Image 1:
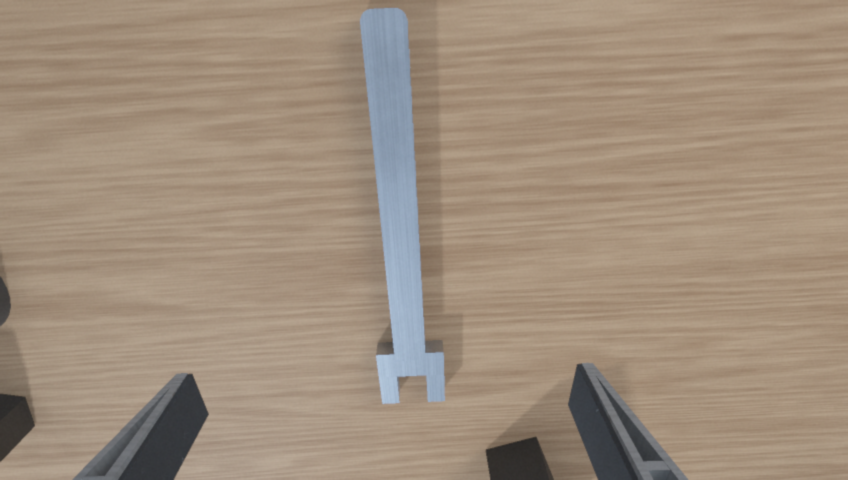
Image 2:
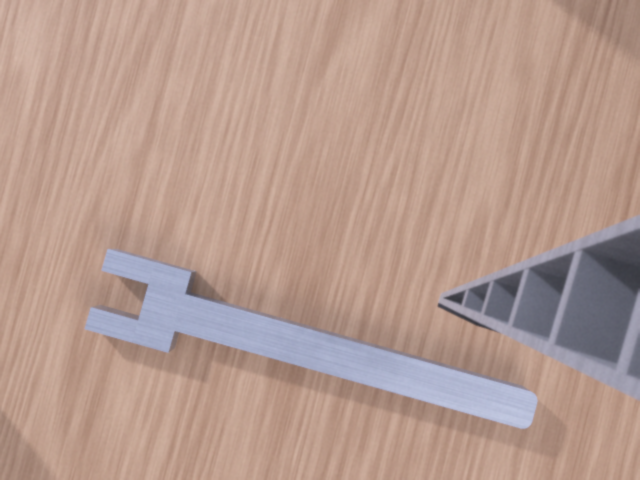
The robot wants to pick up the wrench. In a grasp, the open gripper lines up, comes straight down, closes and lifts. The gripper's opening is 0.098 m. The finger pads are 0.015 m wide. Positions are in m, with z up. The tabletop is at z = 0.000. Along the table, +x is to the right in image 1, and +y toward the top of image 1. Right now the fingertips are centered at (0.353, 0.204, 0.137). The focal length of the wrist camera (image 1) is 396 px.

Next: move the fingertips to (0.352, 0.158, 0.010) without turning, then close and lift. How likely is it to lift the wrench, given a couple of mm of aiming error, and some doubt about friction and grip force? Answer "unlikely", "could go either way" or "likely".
could go either way
